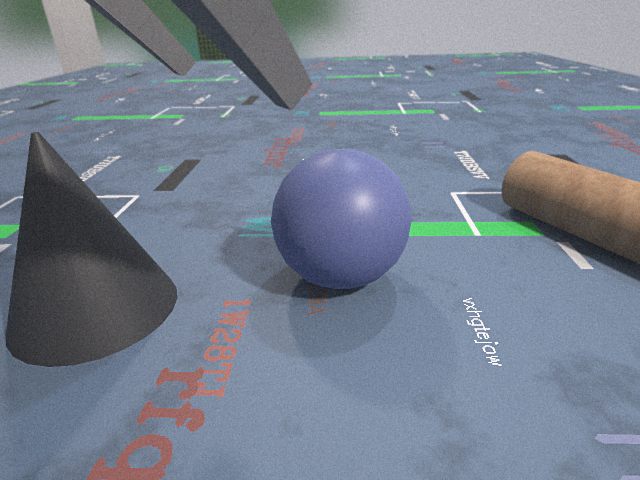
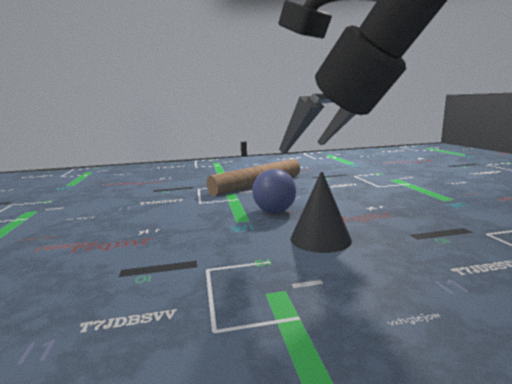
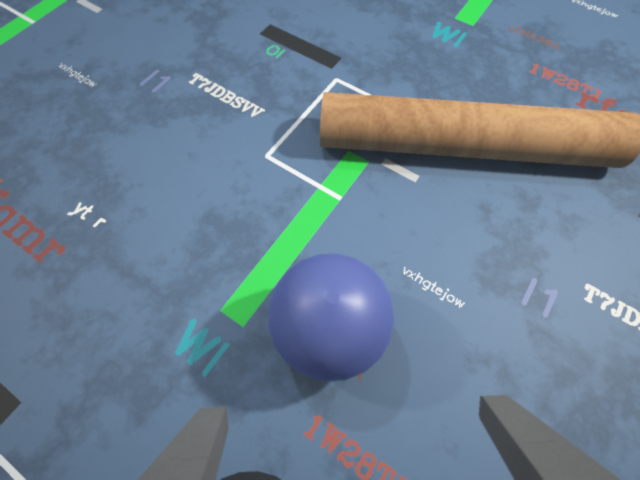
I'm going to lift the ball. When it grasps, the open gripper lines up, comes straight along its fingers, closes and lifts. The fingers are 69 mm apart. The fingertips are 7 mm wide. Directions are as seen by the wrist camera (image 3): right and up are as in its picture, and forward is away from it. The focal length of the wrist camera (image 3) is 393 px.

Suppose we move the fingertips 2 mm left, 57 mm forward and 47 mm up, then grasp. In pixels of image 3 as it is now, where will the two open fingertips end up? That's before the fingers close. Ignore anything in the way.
(255, 241) and (419, 235)

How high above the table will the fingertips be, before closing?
55 mm

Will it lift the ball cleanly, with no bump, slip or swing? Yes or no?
No
